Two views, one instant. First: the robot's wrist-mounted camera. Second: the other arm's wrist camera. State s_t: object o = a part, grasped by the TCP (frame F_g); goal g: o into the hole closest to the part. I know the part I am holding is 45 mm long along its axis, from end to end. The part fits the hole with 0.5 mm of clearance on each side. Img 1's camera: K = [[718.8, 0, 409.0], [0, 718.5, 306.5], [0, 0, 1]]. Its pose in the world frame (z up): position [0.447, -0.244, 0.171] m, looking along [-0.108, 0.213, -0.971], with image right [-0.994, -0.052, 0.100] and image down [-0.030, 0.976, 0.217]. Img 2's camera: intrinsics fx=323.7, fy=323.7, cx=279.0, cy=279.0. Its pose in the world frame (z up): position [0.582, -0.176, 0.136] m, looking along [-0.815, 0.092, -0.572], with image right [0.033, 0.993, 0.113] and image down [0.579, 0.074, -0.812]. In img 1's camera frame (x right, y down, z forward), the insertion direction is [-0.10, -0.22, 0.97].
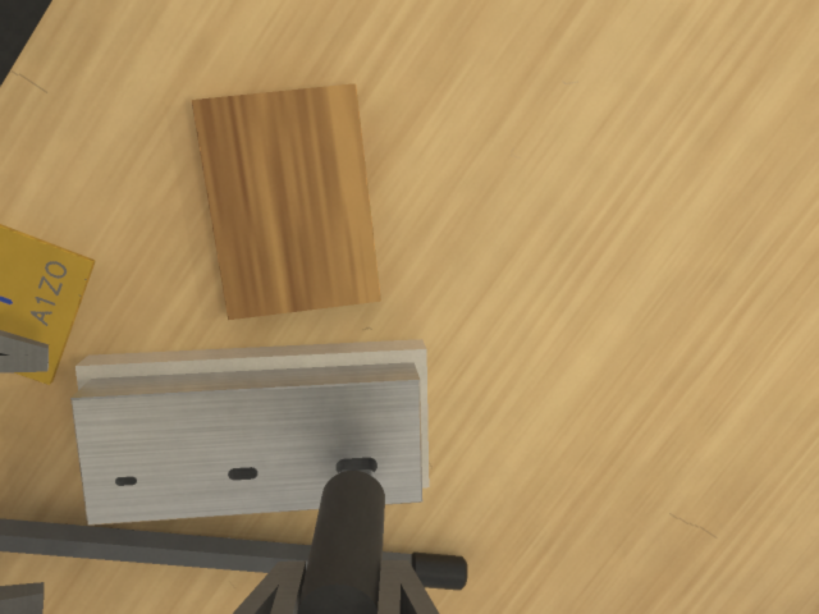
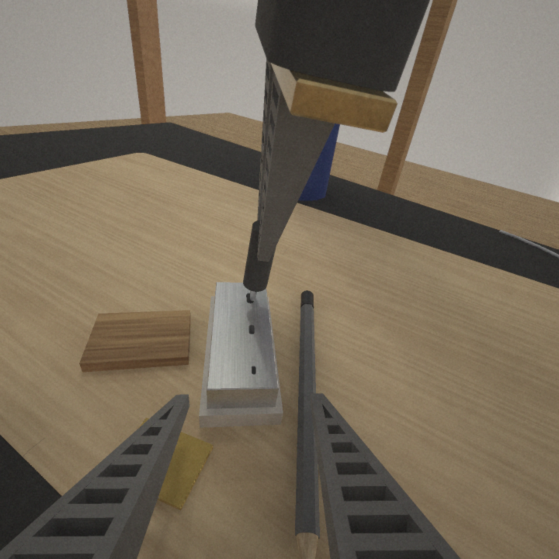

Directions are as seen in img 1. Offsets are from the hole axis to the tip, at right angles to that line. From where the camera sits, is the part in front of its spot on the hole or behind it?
behind
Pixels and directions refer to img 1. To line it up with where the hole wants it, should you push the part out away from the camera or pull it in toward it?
Pull in
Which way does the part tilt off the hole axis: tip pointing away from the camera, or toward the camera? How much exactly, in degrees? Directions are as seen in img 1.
toward, 4 degrees
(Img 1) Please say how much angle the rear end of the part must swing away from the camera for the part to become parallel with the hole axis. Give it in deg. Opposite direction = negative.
-4
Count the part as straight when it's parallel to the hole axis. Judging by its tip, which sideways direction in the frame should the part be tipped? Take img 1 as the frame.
Left
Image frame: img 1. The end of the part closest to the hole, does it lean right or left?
It leans right.
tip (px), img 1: (356, 475)
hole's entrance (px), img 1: (356, 466)
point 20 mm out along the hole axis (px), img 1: (359, 510)
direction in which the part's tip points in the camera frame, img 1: [0.00, -0.29, 0.96]
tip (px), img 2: (252, 296)
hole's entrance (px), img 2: (250, 298)
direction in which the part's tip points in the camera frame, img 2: [-0.20, 0.75, 0.63]
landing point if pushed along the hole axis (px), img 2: (252, 298)
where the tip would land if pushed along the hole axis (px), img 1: (356, 472)
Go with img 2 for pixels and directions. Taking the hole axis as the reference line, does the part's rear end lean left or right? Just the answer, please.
right
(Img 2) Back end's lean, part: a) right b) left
a
